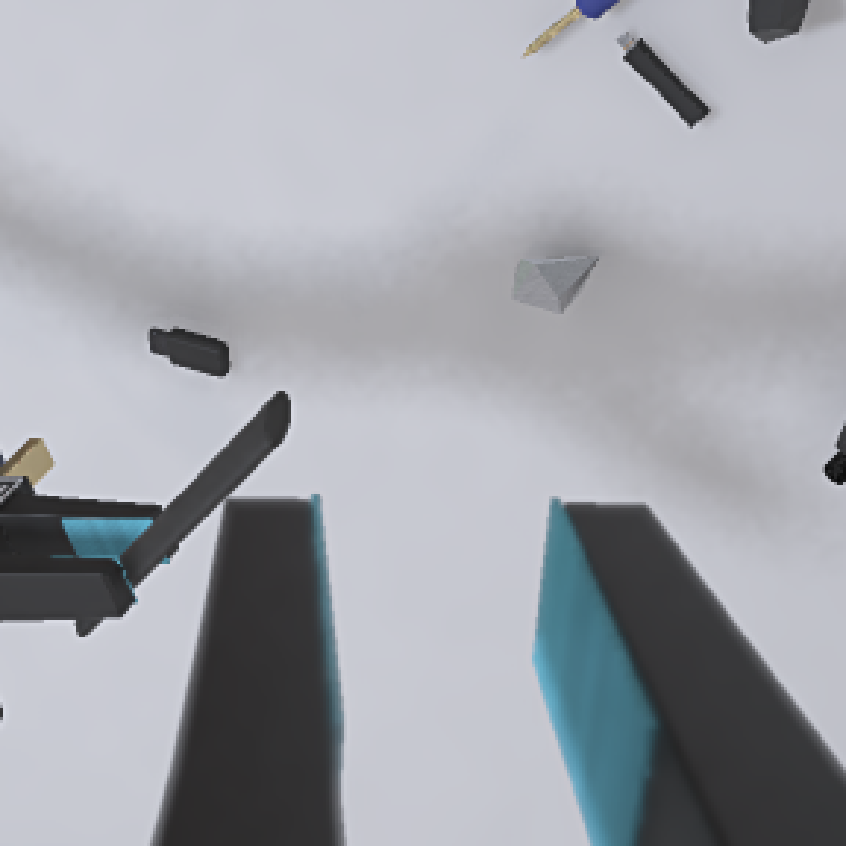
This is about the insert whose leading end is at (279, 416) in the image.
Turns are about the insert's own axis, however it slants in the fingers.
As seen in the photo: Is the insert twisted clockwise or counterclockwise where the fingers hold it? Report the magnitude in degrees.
20 deg counterclockwise
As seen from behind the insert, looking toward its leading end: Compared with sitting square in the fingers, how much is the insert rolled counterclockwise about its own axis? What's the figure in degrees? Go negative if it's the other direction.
-20
